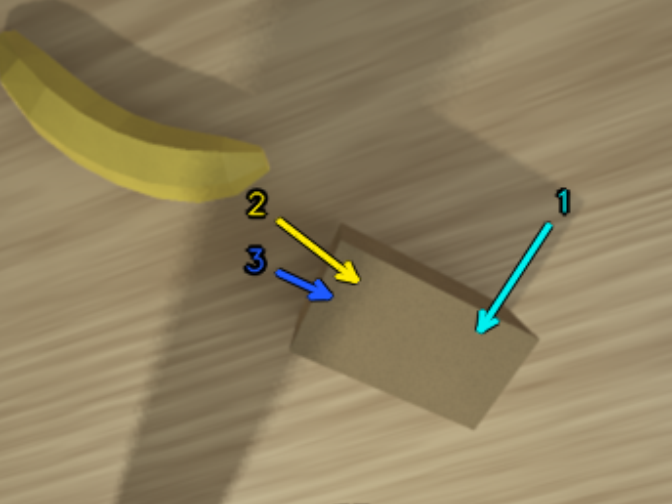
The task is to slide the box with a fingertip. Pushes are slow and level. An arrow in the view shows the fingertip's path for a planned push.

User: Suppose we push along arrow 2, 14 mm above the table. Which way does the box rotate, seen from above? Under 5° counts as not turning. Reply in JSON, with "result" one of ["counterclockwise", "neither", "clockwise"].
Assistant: {"result": "neither"}
